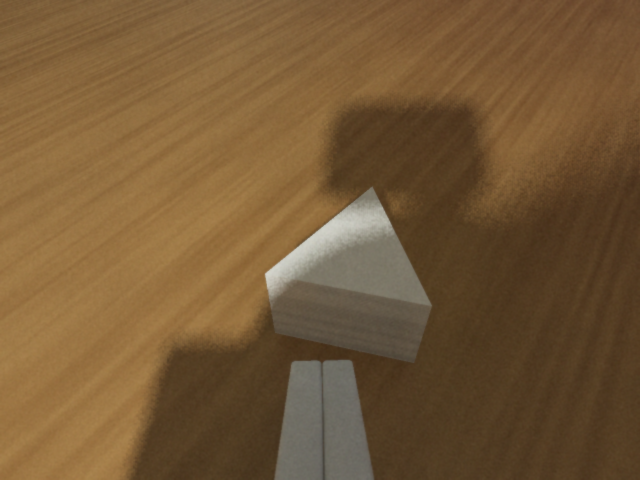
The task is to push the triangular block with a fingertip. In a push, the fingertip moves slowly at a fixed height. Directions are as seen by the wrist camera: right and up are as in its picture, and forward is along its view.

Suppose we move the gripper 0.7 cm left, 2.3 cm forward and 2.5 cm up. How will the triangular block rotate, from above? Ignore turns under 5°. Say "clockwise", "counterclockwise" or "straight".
clockwise

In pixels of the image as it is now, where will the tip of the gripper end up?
(297, 287)

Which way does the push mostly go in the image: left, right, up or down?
up

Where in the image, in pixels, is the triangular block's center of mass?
(353, 282)

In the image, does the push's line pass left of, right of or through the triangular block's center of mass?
Left of it

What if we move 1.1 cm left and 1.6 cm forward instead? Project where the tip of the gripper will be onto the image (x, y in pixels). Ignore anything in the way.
(282, 384)

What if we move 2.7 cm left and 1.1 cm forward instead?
(219, 391)

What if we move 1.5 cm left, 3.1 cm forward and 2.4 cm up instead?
(271, 289)

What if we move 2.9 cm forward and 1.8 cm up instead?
(322, 310)

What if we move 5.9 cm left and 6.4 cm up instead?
(70, 130)
